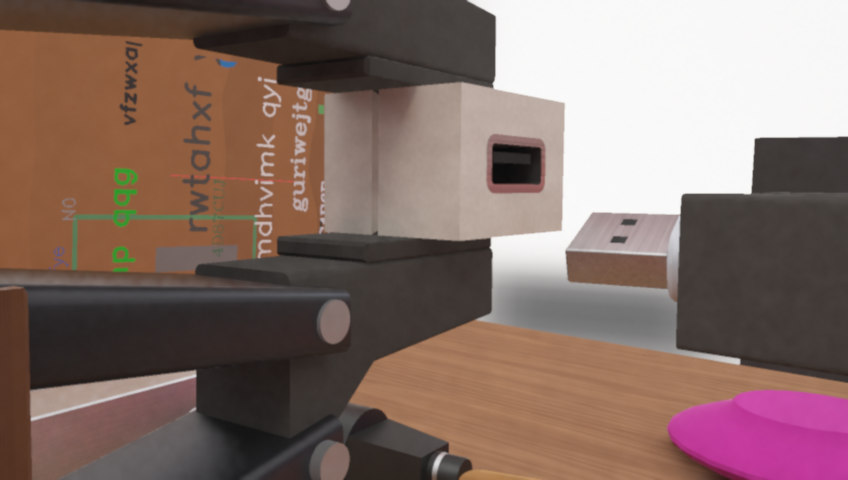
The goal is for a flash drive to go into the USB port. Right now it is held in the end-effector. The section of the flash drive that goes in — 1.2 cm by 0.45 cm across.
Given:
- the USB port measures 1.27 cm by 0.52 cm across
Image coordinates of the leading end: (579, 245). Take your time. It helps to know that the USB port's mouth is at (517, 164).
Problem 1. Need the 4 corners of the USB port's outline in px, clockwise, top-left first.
(491, 142), (541, 147), (540, 184), (491, 184)

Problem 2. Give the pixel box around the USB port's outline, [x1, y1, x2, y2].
[491, 142, 541, 184]

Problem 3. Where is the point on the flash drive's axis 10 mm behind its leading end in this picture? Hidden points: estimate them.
(661, 249)

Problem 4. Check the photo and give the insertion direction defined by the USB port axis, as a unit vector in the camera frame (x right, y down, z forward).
[-0.79, -0.05, 0.61]

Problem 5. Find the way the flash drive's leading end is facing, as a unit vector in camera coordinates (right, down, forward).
[-0.89, -0.04, 0.46]

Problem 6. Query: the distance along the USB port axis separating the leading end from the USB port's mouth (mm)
9.5 mm

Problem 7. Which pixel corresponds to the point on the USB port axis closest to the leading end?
(583, 164)

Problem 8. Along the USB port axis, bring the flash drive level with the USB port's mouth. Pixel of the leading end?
(514, 241)

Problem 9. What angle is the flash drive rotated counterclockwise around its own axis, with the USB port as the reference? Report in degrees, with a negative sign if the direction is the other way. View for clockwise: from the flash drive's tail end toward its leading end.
21

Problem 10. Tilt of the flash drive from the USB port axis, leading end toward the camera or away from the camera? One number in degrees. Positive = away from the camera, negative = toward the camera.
-10

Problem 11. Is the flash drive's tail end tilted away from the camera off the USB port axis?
Yes

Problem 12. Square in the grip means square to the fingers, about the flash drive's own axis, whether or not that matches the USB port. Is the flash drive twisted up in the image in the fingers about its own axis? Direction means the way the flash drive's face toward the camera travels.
No

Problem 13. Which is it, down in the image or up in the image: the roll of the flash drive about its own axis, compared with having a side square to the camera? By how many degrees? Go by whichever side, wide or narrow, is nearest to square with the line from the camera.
Down, 25°
